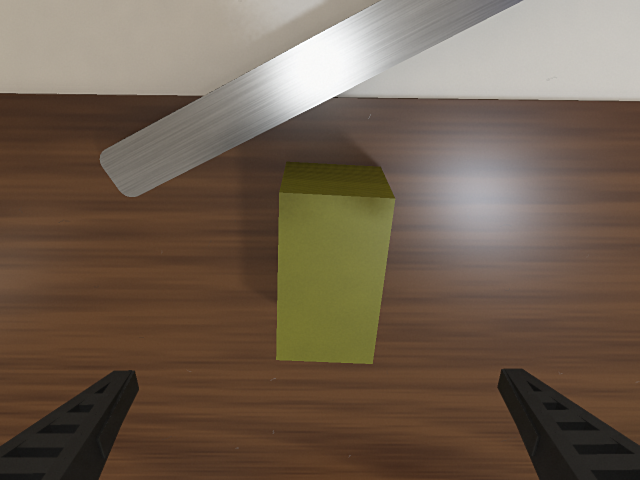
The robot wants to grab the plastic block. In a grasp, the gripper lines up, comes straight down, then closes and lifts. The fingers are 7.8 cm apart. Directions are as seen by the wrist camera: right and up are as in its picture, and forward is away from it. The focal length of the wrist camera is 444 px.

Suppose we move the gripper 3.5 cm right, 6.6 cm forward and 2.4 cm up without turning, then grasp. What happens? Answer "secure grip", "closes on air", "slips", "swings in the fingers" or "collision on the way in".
collision on the way in

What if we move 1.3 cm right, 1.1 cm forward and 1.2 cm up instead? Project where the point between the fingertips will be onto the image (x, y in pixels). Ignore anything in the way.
(373, 313)

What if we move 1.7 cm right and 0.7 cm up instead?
(396, 348)

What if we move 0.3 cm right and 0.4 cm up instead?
(333, 361)

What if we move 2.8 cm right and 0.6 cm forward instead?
(438, 370)

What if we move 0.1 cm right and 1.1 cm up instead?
(323, 328)

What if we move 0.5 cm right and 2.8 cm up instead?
(340, 250)

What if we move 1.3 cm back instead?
(318, 401)
